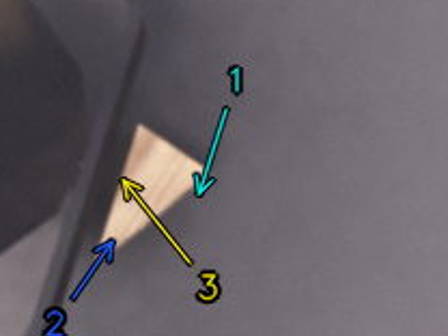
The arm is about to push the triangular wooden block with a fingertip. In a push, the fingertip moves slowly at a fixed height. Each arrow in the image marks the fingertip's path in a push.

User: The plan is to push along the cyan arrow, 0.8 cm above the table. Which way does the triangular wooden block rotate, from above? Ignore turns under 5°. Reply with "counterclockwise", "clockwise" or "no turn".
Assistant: clockwise
